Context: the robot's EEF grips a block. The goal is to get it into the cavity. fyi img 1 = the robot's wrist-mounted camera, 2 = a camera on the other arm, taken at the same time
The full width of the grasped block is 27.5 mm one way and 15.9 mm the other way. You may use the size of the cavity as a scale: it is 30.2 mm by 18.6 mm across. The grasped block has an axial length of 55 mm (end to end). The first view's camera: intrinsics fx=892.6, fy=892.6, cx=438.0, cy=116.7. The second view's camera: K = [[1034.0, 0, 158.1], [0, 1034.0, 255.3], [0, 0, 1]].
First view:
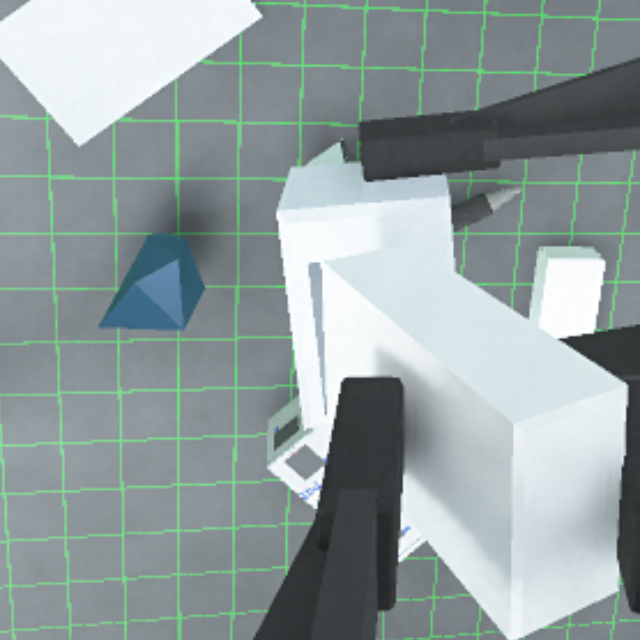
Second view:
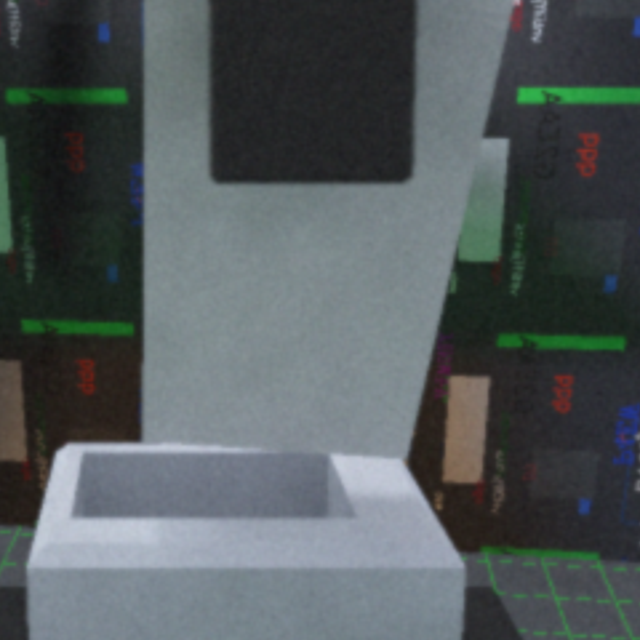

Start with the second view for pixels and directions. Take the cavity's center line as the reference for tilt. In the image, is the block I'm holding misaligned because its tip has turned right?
No

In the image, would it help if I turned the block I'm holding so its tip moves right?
Yes

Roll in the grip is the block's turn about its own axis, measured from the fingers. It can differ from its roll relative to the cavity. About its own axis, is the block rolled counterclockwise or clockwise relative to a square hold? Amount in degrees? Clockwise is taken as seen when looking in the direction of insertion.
1.1° counterclockwise

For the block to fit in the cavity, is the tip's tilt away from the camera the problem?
Yes

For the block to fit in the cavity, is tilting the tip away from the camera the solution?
No

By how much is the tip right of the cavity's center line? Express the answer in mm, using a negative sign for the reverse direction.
7

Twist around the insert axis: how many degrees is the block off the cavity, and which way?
4.3°, clockwise

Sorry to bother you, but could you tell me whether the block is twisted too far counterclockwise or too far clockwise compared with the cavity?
Clockwise
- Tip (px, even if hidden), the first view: [366, 328]
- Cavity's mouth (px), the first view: [368, 336]
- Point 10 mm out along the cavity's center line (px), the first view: [367, 366]
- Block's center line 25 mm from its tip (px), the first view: [442, 396]
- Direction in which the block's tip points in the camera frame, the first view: [-0.50, -0.19, 0.85]
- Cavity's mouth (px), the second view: [209, 483]
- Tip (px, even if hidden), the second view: [272, 402]
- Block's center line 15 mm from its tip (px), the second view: [283, 299]
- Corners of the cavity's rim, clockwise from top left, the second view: [82, 452], [329, 452], [357, 519], [69, 519]
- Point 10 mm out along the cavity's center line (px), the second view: [210, 399]
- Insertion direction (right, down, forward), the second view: [0.00, 0.98, 0.19]
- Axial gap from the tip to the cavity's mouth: 10 mm
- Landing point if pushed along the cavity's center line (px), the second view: [270, 484]
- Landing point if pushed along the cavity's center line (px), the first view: [368, 301]

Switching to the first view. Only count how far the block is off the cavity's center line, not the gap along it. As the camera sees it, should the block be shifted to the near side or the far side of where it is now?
the far side

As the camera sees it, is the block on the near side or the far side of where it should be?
the near side
